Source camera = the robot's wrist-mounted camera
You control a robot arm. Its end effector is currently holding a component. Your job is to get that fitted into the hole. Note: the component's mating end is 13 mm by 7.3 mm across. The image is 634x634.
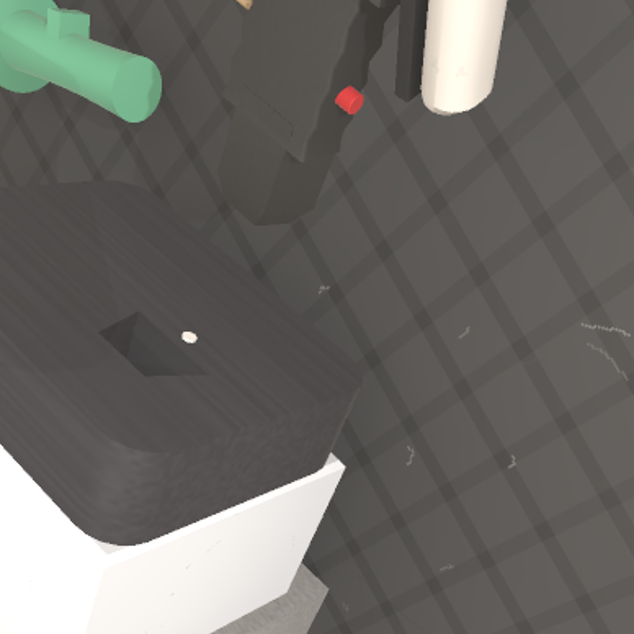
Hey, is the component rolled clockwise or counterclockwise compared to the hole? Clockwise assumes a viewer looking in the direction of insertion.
Counterclockwise
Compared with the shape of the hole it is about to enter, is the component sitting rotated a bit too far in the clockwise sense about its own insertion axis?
No
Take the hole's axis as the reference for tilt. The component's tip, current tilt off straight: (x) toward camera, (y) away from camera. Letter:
y
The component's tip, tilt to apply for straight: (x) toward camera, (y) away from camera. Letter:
x
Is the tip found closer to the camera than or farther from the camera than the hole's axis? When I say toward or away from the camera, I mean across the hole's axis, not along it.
Farther
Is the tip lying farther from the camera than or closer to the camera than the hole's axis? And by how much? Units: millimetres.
12 mm farther
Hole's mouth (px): (147, 347)
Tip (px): (252, 208)
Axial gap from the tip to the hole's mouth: 18 mm
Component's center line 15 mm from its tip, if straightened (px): (288, 97)
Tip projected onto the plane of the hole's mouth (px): (215, 322)
